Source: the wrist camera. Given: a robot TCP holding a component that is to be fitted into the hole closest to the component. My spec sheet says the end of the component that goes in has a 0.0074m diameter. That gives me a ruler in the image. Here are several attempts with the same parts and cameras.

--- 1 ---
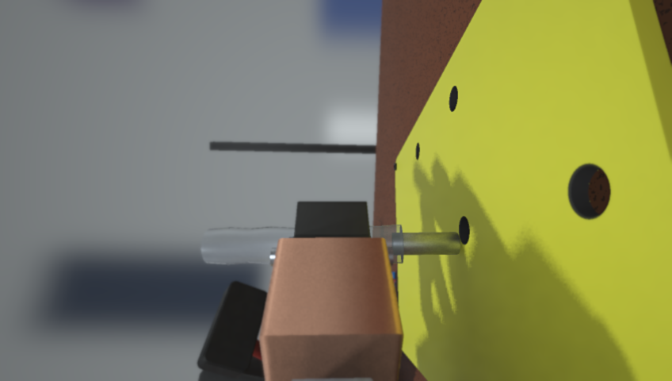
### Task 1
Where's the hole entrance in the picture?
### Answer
[464, 230]

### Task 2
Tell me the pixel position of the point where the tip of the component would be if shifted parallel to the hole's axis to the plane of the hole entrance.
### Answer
[459, 243]

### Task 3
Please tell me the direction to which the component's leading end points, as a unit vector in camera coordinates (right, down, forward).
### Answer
[1.00, -0.03, -0.08]

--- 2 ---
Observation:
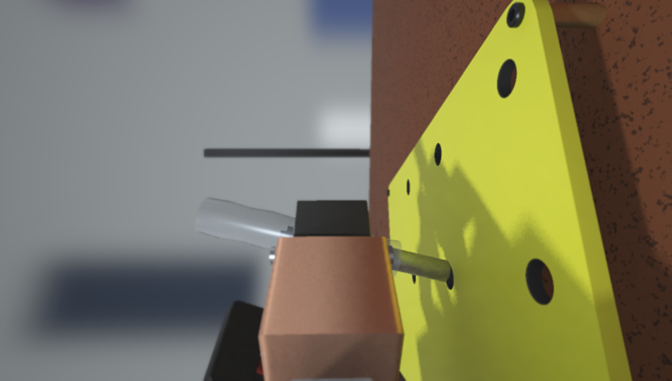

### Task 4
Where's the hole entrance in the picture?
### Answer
[449, 276]

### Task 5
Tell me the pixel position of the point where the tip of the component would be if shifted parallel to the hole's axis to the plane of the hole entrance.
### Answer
[453, 271]

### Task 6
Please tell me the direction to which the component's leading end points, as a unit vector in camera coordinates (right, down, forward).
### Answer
[0.97, 0.24, 0.06]
